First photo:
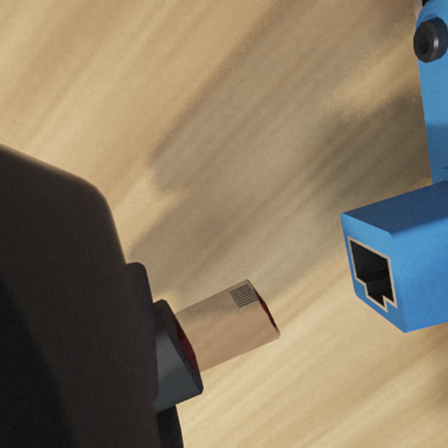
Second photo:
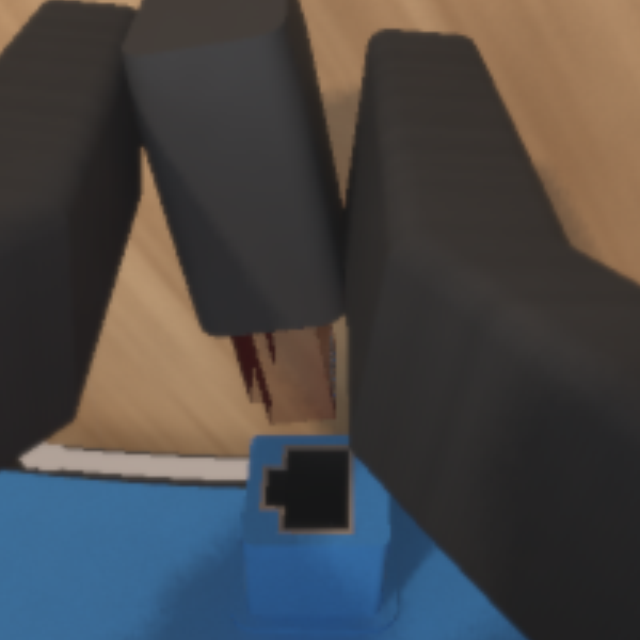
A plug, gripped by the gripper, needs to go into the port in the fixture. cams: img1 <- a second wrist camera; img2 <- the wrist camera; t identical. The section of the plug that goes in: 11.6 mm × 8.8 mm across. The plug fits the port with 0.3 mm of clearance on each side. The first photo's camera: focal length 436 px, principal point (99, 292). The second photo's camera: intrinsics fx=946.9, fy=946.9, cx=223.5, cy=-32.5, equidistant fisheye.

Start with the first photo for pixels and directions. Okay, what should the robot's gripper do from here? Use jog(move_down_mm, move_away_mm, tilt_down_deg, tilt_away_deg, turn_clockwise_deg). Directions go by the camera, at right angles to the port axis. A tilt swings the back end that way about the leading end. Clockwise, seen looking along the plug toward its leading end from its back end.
jog(-0.9, -1.7, -9, -4, 0)
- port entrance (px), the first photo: (370, 269)
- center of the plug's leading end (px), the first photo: (263, 305)
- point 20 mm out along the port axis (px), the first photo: (245, 305)
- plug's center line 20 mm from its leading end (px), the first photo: (158, 353)
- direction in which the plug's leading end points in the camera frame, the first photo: [0.86, -0.44, -0.24]
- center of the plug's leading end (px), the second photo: (304, 382)
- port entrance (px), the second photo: (317, 488)
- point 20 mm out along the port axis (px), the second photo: (319, 370)
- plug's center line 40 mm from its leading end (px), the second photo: (219, 44)
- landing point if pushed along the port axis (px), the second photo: (304, 480)
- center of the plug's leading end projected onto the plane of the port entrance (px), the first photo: (368, 275)
